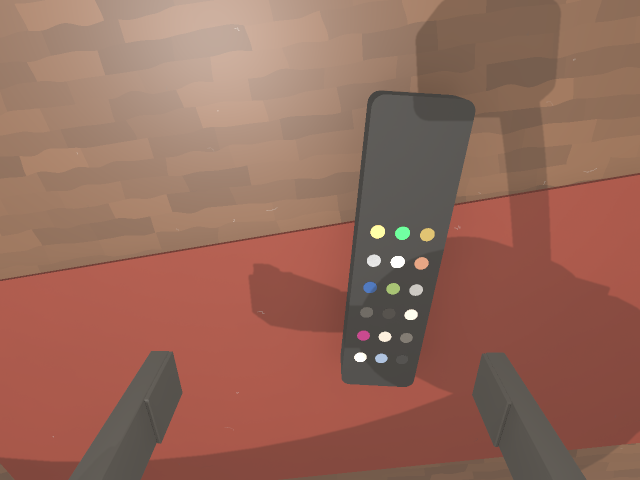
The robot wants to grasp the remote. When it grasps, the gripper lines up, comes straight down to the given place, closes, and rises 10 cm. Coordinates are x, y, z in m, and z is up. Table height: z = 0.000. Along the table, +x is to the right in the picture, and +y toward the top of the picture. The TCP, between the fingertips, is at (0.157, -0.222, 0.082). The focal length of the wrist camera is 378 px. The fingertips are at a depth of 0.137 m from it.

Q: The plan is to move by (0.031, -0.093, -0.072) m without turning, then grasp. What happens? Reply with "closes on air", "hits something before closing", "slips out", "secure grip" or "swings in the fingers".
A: closes on air
